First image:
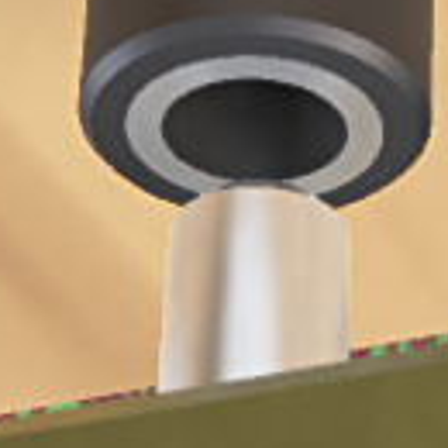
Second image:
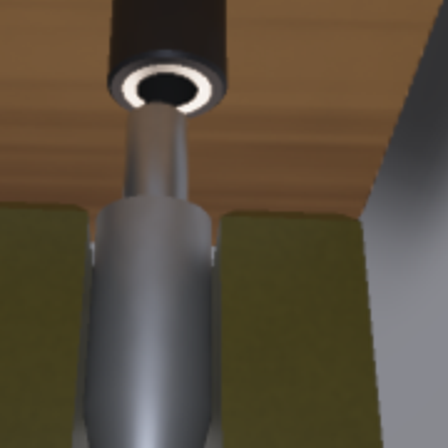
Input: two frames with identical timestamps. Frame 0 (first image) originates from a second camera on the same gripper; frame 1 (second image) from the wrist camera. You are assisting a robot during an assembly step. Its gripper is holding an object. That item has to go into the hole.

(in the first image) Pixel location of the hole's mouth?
[254, 130]
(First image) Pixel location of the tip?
[261, 213]
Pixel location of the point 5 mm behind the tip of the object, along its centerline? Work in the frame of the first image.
[253, 357]
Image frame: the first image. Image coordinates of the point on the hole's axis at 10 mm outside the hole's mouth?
[240, 418]
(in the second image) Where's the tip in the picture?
[157, 113]
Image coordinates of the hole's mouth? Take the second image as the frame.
[167, 90]
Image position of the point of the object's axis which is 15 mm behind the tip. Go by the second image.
[152, 268]
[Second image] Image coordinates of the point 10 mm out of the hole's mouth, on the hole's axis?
[164, 187]
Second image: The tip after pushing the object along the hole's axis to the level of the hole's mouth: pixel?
[158, 90]
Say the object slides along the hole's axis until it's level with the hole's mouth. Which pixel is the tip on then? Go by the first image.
[264, 143]
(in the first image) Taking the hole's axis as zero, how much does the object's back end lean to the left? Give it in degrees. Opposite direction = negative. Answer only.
1
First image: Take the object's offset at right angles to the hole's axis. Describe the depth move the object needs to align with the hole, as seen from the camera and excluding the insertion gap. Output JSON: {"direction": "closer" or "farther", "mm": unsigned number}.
{"direction": "closer", "mm": 1}
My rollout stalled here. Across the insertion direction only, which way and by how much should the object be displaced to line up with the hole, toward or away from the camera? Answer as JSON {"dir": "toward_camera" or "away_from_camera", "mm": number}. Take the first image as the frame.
{"dir": "toward_camera", "mm": 1}
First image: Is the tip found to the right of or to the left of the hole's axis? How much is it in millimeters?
0 mm
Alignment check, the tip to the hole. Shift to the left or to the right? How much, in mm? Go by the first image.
0 mm
